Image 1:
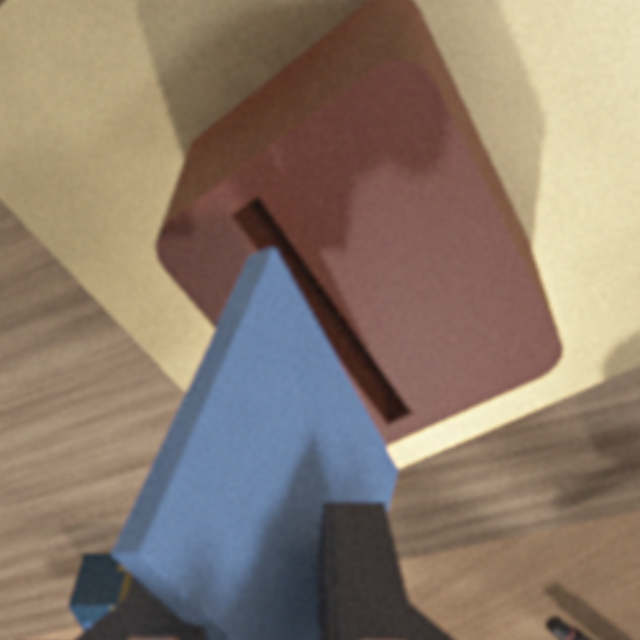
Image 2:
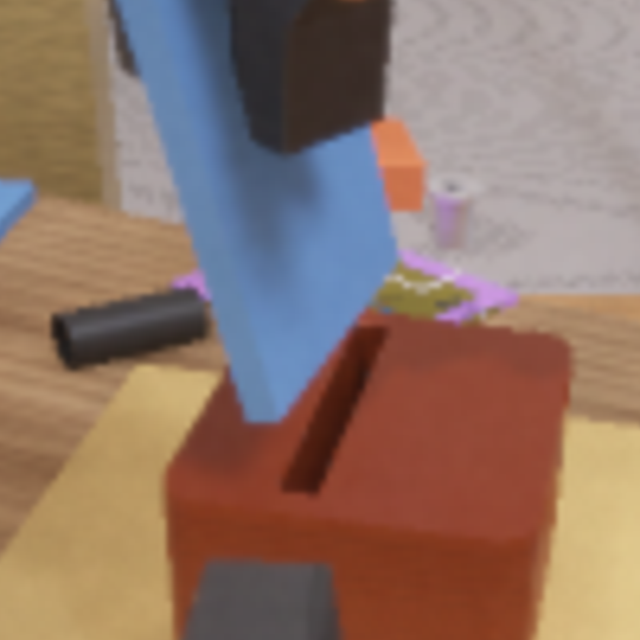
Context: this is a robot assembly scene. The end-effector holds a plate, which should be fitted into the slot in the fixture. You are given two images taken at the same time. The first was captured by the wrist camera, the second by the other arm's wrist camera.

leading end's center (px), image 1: (333, 373)
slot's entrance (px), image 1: (330, 324)
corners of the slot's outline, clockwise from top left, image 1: (230, 215), (257, 196), (411, 413), (387, 424)
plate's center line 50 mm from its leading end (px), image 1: (255, 609)
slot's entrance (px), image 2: (338, 400)
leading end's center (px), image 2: (331, 335)
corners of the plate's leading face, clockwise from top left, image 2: (373, 263), (400, 260), (279, 422), (247, 423)
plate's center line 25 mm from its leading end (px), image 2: (287, 170)
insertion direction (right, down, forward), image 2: [-0.08, 0.79, 0.60]
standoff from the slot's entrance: 12.2 mm
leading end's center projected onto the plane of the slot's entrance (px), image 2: (330, 407)
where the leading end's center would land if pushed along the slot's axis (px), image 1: (334, 335)
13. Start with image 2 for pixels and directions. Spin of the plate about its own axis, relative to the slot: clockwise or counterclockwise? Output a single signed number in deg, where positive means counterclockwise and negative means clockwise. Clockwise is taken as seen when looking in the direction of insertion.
-7
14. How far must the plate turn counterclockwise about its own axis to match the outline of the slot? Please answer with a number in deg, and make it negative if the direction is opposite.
7
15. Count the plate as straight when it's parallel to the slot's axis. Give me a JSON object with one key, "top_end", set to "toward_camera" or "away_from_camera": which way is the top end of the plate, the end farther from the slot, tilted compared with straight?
{"top_end": "away_from_camera"}
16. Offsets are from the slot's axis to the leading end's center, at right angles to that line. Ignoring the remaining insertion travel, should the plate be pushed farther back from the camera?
Yes.
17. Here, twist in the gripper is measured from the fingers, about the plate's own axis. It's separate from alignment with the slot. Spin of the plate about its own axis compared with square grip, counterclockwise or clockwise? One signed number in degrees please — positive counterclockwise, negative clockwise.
30
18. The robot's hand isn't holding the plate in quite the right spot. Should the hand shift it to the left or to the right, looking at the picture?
It should shift it to the right.
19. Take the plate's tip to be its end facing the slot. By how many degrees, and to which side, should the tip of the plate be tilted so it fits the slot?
14° to the left
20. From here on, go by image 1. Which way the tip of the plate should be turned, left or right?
It should be turned to the left.
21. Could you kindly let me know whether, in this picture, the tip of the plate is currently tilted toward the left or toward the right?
The tip is tilted toward the right.
